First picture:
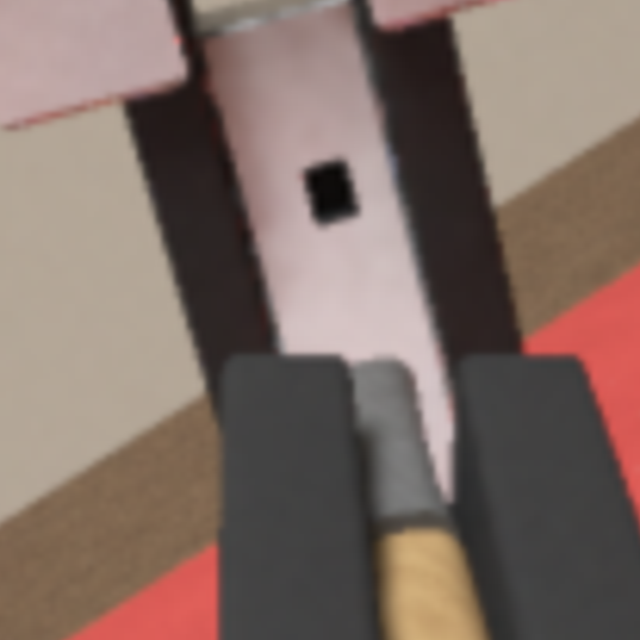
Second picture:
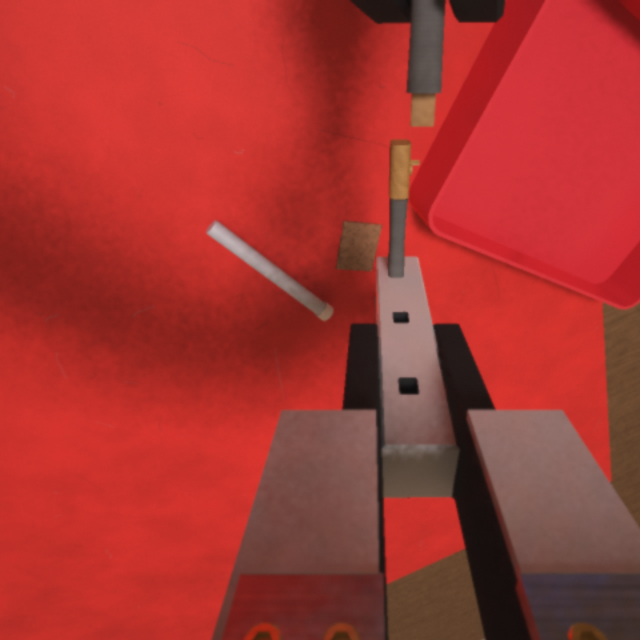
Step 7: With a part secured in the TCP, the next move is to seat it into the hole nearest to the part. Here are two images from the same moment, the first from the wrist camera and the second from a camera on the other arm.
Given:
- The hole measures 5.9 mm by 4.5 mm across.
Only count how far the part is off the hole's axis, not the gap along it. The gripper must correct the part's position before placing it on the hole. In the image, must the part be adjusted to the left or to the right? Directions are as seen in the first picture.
To the left
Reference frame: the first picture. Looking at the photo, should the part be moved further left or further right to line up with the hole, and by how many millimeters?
Further left, 1.1 mm
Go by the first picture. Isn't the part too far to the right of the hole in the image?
Yes
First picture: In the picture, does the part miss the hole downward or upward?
It misses downward in the picture.
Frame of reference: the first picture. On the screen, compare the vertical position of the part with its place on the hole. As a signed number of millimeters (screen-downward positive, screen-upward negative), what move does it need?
-3.5 mm
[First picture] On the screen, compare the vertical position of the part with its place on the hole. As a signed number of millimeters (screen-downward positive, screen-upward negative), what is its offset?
+3.5 mm
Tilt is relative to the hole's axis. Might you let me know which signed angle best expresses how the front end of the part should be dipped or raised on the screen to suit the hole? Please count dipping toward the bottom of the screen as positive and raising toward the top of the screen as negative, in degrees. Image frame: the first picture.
+2°
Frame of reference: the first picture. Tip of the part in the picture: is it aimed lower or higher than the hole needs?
higher
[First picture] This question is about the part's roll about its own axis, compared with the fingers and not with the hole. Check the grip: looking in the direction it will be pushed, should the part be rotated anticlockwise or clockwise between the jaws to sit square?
It should be rotated clockwise between the jaws.
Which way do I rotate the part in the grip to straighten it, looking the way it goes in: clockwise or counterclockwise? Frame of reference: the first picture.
clockwise
